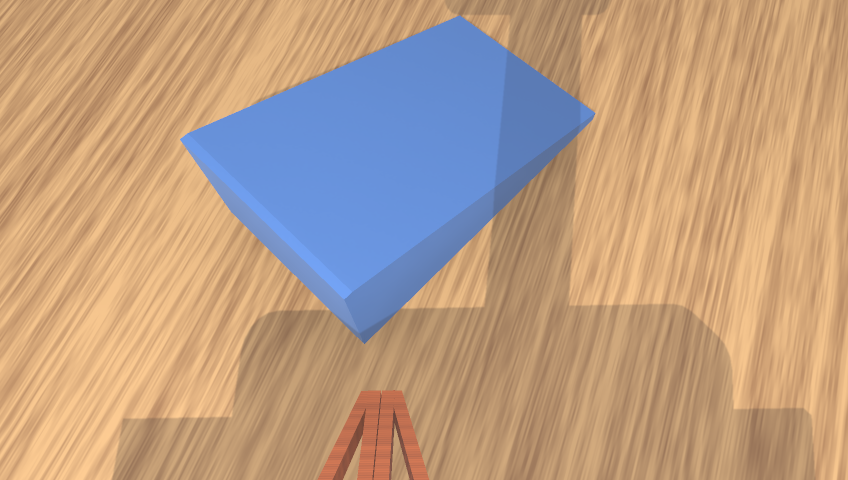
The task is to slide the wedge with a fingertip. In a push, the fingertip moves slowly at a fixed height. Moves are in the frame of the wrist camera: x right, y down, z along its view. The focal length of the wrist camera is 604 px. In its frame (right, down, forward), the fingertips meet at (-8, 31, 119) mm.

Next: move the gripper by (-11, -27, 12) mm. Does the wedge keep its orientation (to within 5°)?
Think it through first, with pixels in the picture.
The push goes from (382, 398) to (333, 258).
In the picture, it goes mostly up.
The center of mass is at (381, 171). Projected to the push's height, it's at (379, 161).
The push's line passes left of the center of mass.
Pushing up, left of the center of mass, turns it clockwise.
Answer: No
